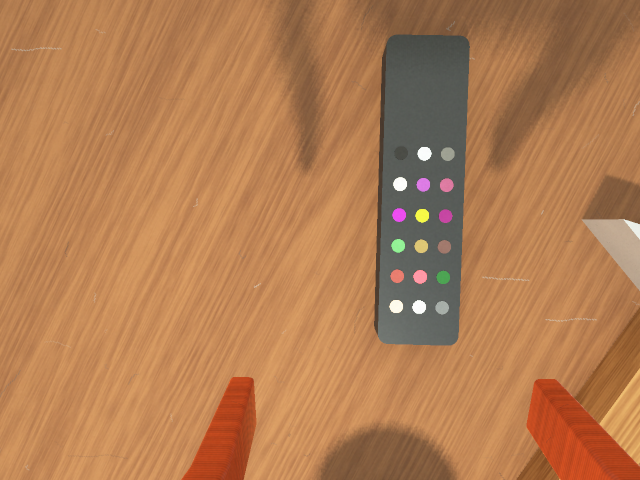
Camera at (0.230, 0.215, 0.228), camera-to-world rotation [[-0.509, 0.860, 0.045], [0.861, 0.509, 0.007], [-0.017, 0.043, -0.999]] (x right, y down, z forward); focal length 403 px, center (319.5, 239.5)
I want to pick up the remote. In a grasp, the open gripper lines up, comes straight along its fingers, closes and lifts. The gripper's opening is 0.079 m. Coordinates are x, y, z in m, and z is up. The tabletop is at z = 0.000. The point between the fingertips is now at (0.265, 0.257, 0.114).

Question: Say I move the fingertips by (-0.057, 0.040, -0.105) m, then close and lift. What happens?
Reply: A finger hits the remote on the way in.

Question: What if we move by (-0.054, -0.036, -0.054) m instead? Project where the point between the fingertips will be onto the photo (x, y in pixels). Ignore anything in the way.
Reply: (364, 191)

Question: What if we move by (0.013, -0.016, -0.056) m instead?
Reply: (323, 352)

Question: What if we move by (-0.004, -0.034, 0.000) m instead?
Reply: (296, 332)

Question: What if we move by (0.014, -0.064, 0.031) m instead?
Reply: (122, 370)

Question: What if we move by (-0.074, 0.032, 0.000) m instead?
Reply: (625, 239)

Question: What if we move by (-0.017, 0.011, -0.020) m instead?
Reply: (435, 351)

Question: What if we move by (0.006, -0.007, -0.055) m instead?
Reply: (349, 349)

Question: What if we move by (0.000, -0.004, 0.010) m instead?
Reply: (384, 411)
